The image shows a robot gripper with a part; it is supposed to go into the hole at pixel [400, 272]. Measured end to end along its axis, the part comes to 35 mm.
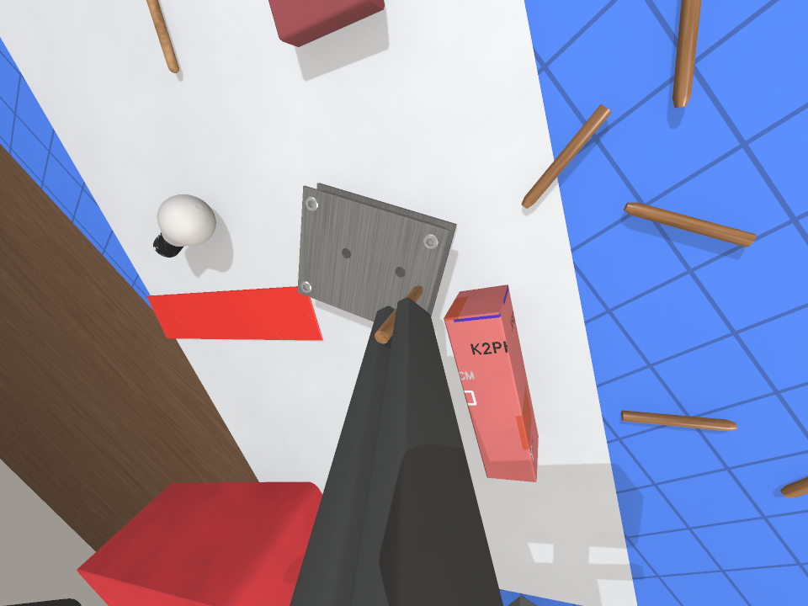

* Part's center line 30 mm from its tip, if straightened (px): (386, 326)
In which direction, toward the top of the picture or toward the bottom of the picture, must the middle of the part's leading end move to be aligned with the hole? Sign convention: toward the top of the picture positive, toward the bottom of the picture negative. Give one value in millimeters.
+1.4
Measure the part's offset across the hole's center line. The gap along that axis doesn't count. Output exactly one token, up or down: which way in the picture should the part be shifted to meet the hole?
up
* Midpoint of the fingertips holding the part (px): (403, 310)
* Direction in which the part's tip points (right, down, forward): [0.34, -0.42, 0.84]
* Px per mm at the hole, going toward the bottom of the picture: 2.4
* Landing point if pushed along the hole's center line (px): (428, 279)
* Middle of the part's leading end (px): (419, 288)
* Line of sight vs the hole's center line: 29.1°
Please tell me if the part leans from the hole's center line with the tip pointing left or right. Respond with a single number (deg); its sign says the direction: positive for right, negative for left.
-0.9
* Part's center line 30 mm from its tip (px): (388, 328)
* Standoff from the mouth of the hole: 10.4 mm
